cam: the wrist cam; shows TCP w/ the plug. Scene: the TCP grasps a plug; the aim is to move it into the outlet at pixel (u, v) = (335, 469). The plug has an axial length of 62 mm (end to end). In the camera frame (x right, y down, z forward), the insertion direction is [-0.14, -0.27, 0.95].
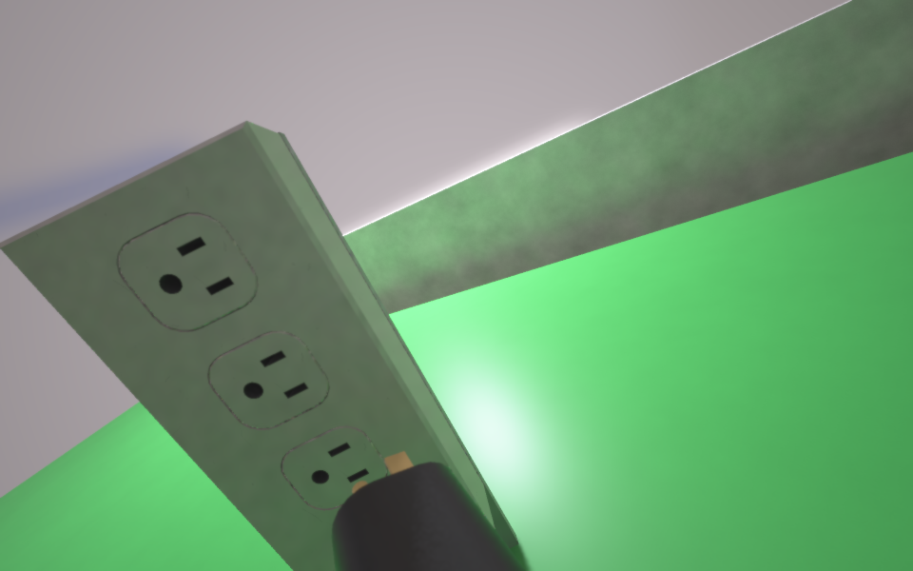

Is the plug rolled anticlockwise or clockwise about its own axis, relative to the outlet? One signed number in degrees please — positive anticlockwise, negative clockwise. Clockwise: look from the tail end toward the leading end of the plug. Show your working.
Across its leading end, its midline runs from (352,490) to (404,470)
Matched to the outlet, that would run from (355,499) to (401,461)
So it's rolled about 25° clockwise
Answer: -25
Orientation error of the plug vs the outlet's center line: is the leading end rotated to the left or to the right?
left
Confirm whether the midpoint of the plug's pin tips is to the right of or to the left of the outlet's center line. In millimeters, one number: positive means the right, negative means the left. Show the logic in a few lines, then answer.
Leading end at (379,480), outlet at (335,469)
Gap along the axis ≈ 16.0 mm
Pushed straight in, it lands at (382,443)
Its miss has a component of 42.3 px to the right
Scale that way ≈ 2.95 px/mm
Offset = 42.3 / 2.95 = 14.3 mm
Answer: +14.3
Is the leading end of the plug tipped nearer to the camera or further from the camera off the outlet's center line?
further
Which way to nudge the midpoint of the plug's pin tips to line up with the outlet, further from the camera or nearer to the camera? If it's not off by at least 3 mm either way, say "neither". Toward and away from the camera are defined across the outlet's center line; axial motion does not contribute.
further
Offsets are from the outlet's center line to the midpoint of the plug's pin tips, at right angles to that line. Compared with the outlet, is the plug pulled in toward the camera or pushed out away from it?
Pulled in
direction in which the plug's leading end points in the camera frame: [-0.47, -0.17, 0.87]
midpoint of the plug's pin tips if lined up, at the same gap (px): (325,509)
